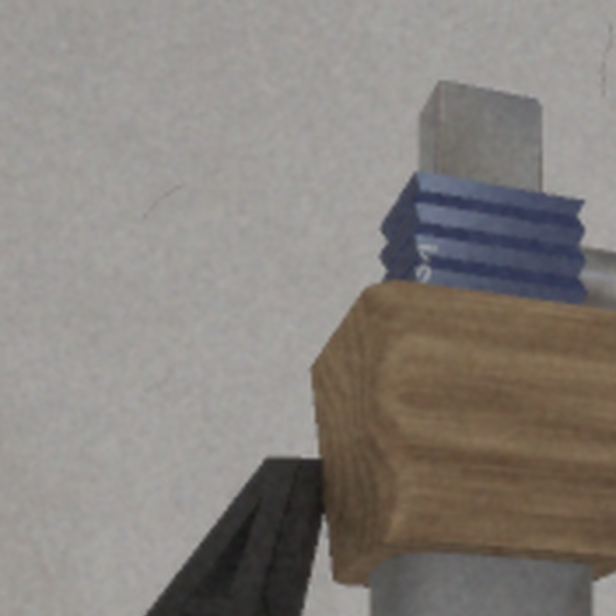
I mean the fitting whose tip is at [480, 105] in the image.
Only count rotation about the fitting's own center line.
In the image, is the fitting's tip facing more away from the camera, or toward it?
away
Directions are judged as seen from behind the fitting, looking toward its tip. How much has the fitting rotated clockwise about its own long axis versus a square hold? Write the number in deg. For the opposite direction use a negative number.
20
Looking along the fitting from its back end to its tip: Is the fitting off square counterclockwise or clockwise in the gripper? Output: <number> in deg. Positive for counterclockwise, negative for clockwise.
-20
